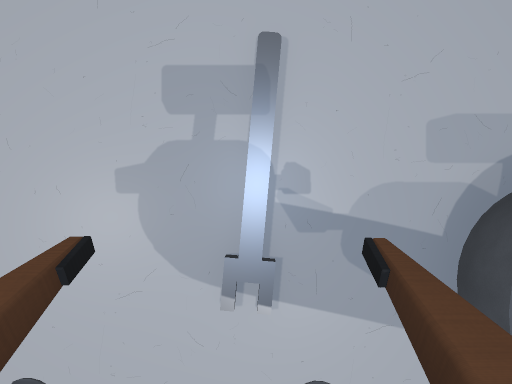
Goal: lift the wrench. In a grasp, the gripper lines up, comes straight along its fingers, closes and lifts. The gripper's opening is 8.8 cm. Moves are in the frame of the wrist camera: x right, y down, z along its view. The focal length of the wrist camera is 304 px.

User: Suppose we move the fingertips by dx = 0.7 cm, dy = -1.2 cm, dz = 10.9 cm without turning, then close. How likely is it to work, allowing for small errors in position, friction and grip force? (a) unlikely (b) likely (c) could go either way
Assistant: a

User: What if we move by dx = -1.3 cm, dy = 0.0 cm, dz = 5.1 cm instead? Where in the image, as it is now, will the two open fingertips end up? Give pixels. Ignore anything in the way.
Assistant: (121, 226) and (299, 226)

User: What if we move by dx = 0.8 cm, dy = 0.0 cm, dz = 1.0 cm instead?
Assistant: (129, 238) and (373, 240)

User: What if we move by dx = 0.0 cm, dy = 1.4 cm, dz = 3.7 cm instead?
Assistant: (137, 259) and (333, 260)

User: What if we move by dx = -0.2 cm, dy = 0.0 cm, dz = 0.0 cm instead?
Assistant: (87, 243) and (355, 245)
